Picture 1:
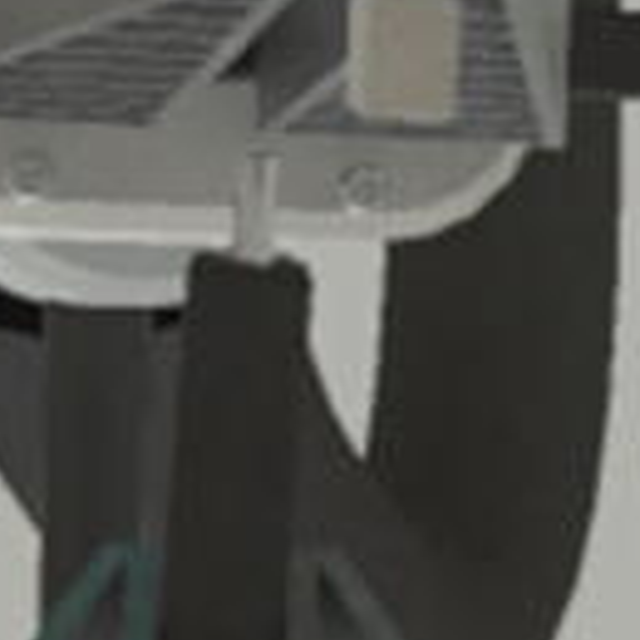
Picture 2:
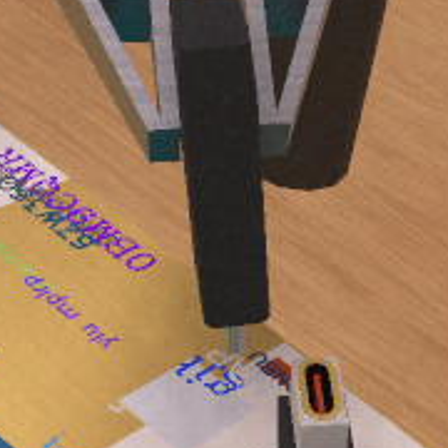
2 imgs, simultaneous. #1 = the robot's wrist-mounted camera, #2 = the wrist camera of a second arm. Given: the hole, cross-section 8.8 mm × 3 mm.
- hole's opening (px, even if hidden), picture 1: (398, 114)
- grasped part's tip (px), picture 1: (258, 152)
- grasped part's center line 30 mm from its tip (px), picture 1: (222, 612)
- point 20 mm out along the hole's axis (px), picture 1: (384, 406)
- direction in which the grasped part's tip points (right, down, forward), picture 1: [0.08, -0.99, -0.12]
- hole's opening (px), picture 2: (319, 388)
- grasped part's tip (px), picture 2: (235, 333)
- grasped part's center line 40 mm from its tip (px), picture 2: (210, 37)
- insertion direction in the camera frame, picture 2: [-0.04, 0.70, 0.71]
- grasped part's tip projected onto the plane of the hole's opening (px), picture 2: (235, 346)
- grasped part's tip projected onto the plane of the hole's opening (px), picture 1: (260, 116)

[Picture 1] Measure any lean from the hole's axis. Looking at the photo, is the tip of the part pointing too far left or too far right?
It's pointing too far right.

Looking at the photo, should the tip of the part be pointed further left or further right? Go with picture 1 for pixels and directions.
It should be pointed further left.

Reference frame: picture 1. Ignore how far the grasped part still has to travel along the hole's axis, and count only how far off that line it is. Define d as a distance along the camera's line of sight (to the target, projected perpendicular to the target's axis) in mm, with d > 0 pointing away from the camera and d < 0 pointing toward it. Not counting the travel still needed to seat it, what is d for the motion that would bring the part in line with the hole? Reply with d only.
9

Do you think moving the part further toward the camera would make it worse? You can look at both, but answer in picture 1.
Yes

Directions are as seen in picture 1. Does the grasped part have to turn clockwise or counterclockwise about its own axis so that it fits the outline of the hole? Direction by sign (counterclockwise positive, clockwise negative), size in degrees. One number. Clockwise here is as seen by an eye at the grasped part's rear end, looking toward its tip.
-3

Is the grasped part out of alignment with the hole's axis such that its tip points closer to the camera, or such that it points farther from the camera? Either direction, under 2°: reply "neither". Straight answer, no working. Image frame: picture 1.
farther

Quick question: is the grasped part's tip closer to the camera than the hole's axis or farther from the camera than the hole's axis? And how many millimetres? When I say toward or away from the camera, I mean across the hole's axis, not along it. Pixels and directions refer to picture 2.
farther, 7 mm

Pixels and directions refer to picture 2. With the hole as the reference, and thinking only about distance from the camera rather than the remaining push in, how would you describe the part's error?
Further from the camera than the target
